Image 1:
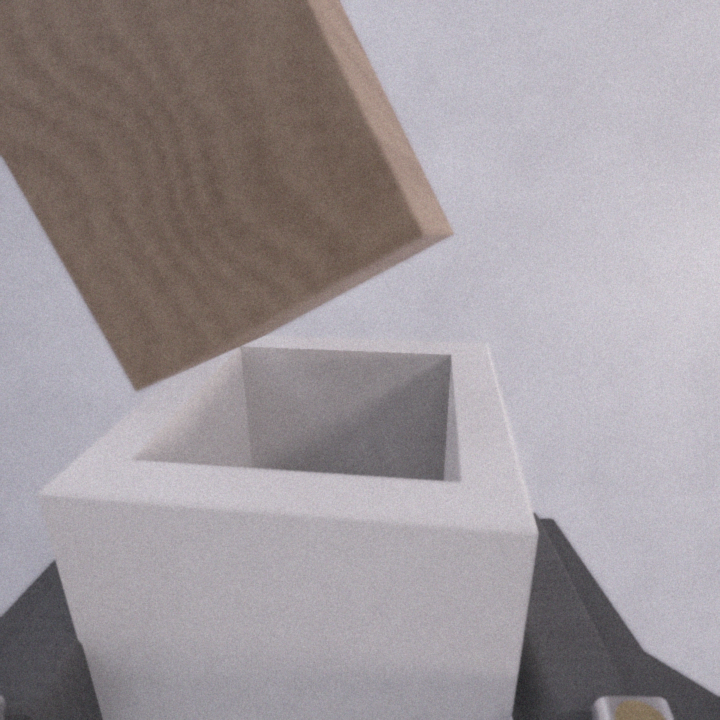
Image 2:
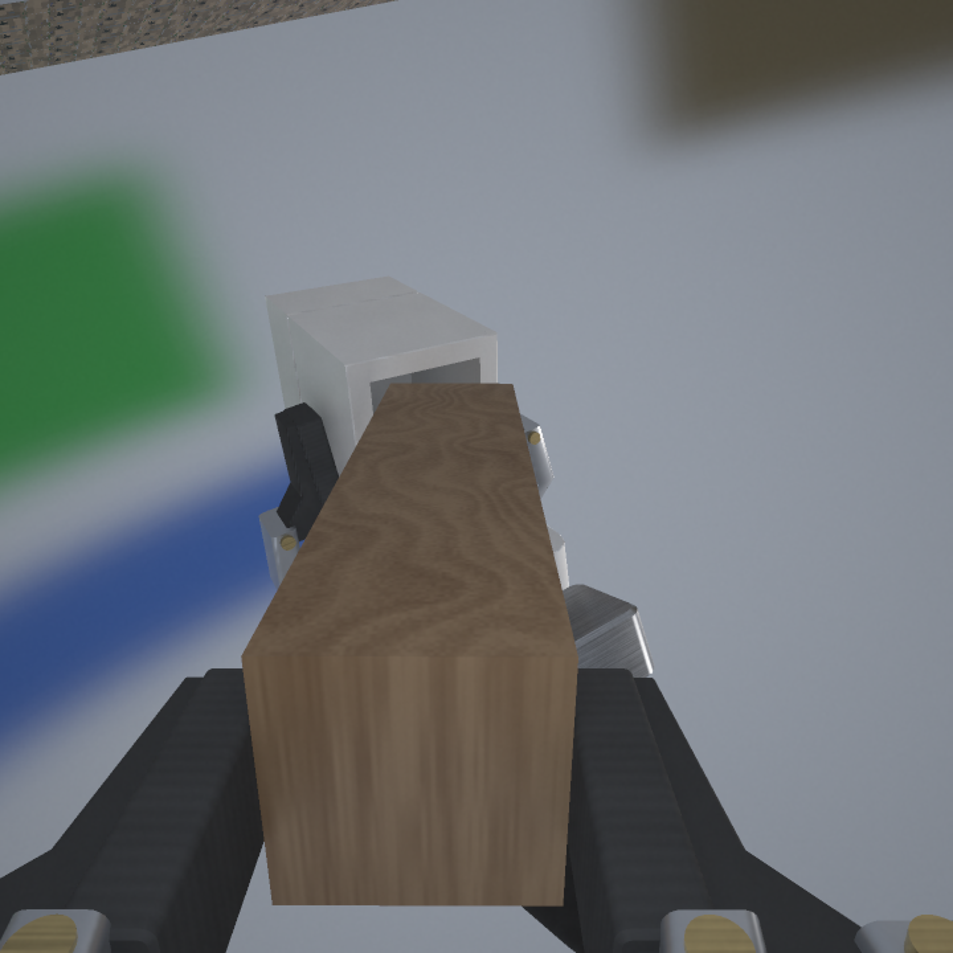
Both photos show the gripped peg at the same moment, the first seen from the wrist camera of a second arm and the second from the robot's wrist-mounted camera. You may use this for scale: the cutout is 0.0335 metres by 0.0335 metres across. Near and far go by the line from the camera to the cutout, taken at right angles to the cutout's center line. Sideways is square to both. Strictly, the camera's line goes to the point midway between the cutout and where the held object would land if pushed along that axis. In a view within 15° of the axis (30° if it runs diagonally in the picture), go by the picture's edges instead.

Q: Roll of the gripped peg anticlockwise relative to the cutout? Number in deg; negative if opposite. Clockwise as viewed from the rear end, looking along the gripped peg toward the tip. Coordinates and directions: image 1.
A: -5

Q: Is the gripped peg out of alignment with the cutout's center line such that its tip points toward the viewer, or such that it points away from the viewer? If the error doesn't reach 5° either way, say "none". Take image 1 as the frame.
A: Toward

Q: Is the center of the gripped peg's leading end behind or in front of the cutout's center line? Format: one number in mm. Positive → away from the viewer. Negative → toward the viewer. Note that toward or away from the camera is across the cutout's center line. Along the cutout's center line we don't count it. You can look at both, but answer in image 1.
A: 0

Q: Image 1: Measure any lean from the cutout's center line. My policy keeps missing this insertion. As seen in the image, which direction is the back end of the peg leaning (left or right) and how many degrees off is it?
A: Left, 26 degrees
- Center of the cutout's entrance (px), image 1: (322, 397)
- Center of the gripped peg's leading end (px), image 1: (320, 300)
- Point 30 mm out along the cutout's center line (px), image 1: (312, 143)
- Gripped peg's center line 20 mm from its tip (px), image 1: (239, 145)
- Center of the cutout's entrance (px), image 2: (430, 424)
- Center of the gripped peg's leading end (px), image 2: (452, 441)
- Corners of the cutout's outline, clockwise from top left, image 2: (369, 382), (479, 357), (482, 460), (381, 491)
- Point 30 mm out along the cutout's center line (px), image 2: (483, 468)
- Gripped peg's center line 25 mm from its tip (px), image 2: (448, 472)
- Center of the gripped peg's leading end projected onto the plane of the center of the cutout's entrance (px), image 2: (431, 424)
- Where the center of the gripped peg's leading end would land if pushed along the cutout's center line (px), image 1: (324, 397)
